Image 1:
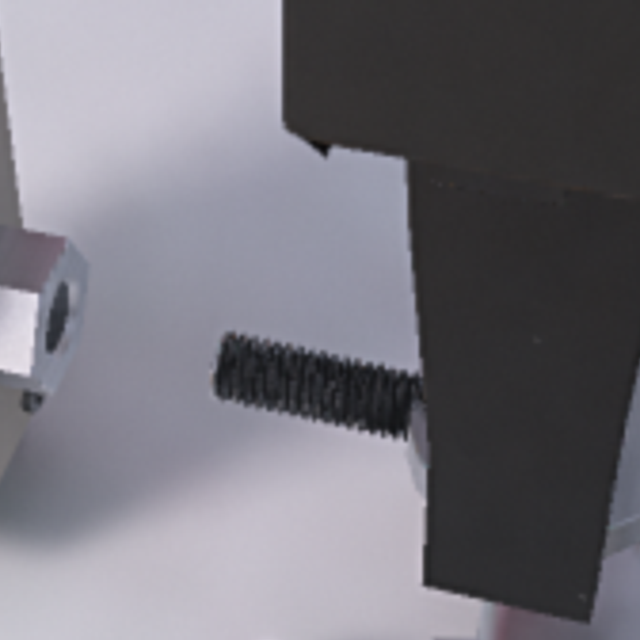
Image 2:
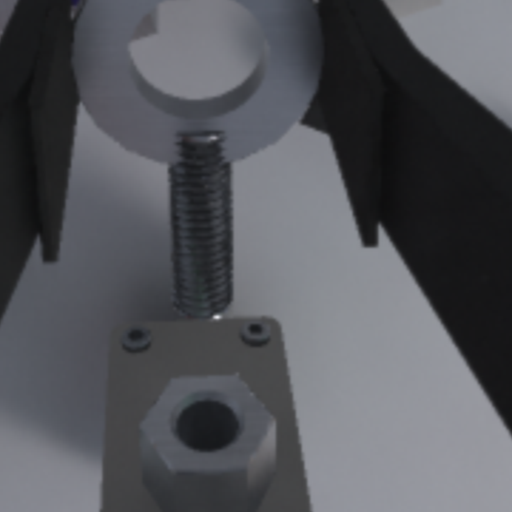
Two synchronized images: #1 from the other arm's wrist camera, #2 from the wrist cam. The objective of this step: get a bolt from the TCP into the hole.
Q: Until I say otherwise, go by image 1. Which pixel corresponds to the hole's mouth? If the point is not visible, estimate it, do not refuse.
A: (62, 318)
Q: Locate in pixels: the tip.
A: (219, 364)
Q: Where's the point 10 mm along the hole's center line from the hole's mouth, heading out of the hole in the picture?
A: (131, 332)
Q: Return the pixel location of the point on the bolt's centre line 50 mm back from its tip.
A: (582, 446)
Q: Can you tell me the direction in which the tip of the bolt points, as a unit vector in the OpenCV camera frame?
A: [-0.96, -0.21, 0.21]
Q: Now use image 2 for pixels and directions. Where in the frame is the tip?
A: (202, 301)
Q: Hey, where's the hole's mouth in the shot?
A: (207, 420)
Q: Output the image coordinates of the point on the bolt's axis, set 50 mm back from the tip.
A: (197, 18)
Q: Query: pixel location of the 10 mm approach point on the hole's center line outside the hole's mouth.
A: (206, 374)
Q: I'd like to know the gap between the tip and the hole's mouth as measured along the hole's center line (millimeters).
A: 22 mm
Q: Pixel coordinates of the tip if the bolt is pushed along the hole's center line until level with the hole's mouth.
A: (205, 406)
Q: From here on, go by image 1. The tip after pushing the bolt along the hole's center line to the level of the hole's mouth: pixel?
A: (64, 332)
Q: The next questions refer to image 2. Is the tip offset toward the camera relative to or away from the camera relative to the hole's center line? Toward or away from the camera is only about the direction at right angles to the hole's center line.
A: away
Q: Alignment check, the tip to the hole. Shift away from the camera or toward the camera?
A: toward
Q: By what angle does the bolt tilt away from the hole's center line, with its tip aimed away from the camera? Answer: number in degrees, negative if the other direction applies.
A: -1
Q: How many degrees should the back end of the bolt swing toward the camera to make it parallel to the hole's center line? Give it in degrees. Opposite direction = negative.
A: 1
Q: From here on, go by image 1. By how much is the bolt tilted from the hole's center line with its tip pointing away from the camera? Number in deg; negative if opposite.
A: -1
